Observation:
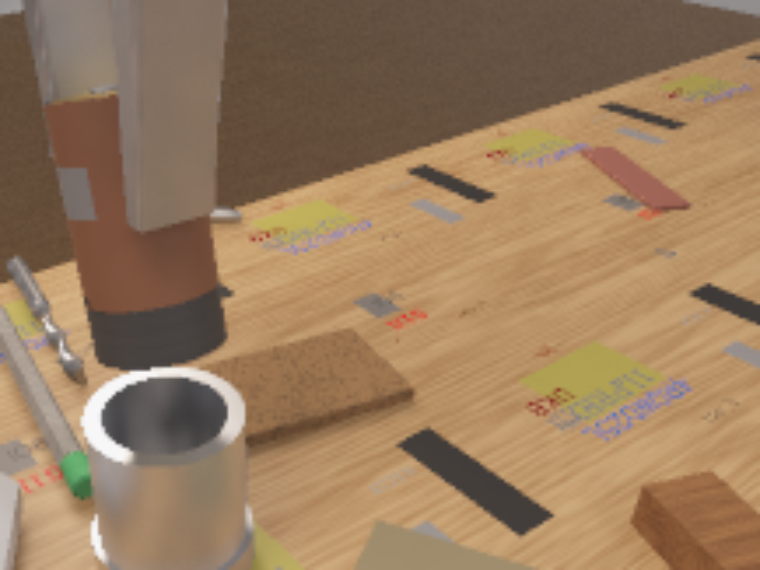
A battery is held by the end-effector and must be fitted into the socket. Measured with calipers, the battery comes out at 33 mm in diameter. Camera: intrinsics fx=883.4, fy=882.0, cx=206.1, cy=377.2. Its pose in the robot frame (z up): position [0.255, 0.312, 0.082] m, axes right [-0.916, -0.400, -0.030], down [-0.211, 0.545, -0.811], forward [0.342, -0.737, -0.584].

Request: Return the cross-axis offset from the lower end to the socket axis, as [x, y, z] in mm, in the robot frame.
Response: [1.2, -0.9, 0.0]

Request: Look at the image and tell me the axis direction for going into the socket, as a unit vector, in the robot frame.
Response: [0.00, 0.00, -1.00]

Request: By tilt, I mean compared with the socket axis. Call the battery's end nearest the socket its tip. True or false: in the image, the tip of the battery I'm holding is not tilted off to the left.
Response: True

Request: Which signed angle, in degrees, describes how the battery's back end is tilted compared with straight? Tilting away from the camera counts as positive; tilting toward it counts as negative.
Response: +15°

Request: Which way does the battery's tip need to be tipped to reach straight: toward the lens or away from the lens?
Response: Away from the lens, by 15°.

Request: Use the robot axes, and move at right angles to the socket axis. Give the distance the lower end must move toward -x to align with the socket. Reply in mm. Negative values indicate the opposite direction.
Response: -1.2

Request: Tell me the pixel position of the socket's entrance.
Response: (164, 413)

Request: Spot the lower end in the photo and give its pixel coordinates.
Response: (161, 346)

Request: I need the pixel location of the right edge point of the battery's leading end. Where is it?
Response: (227, 335)

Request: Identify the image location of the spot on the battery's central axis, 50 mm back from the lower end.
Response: (125, 141)

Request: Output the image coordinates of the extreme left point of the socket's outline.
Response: (100, 418)

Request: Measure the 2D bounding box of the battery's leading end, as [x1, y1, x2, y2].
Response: [96, 324, 227, 371]

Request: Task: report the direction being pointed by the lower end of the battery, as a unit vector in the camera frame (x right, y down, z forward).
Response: [0.15, 0.92, 0.36]

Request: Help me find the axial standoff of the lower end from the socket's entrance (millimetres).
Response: 22.1 mm

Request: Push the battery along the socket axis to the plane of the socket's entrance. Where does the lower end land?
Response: (166, 416)

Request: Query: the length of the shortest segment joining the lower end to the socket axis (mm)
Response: 1.5 mm
